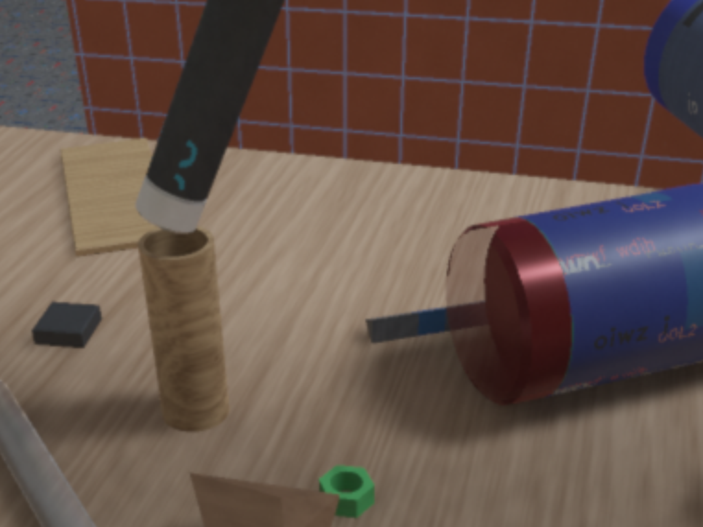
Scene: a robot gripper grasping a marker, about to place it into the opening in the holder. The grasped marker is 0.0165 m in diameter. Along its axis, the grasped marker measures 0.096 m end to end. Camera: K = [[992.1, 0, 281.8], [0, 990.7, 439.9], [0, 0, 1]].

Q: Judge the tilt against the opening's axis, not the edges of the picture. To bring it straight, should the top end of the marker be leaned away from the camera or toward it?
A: Lean it 3 degrees toward the camera.
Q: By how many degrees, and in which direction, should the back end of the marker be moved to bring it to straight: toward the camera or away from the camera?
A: 3°, toward the camera
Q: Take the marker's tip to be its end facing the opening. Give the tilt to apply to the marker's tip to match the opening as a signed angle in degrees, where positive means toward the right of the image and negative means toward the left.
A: +26°
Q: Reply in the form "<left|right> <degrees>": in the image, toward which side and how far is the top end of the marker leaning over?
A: right 26
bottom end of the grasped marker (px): (164, 219)
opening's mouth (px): (175, 241)
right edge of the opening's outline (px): (208, 238)
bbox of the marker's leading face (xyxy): [137, 205, 191, 233]
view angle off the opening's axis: 63°
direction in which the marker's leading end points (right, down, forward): [-0.39, 0.78, 0.49]
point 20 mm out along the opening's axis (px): (167, 169)
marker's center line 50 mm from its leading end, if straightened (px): (139, 15)
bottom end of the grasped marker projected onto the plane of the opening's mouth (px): (168, 245)
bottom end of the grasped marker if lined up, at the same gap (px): (172, 215)
